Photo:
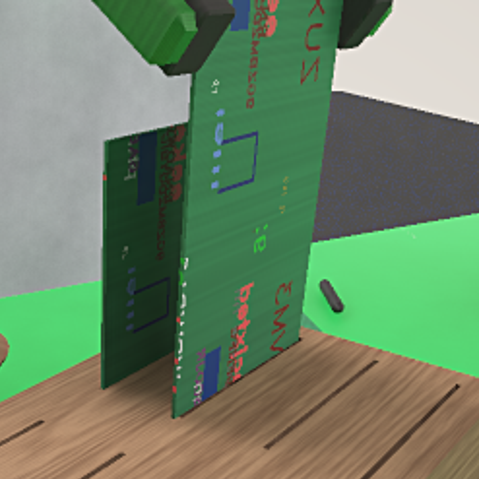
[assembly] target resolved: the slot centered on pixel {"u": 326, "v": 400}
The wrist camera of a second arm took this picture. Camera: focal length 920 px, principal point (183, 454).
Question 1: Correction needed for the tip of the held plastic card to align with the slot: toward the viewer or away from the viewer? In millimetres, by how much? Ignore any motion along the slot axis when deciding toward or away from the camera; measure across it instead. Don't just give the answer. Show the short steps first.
Lower end at (240, 375), slot at (326, 400)
Gap along the axis ≈ 0.2 mm
Pushed straight in, it lands at (240, 376)
Its miss has a component of 13.6 px away from the viewer
Scale that way ≈ 1.95 px/mm
Offset = 13.6 / 1.95 = 7.0 mm
Answer: 7.0 mm toward
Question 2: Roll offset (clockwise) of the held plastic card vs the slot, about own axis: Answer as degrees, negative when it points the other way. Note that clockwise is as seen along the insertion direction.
0
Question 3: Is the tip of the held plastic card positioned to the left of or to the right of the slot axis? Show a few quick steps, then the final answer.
Lower end at (240, 375), slot at (326, 400)
Gap along the axis ≈ 0.2 mm
Pushed straight in, it lands at (240, 376)
Its miss has a component of 88.1 px to the left
Scale that way ≈ 4.54 px/mm
Offset = 88.1 / 4.54 = 19.4 mm
Answer: left
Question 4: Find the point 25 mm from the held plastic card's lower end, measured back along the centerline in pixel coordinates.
(251, 269)
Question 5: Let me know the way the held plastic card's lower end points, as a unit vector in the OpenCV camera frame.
[-0.06, 0.86, 0.50]
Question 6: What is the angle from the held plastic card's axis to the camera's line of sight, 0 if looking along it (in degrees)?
65
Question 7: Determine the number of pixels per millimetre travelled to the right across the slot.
4.7
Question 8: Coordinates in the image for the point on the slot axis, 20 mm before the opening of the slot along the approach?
(339, 313)
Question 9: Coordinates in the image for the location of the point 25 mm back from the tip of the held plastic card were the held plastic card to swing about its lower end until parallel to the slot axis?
(251, 269)
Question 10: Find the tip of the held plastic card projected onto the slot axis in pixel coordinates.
(326, 399)
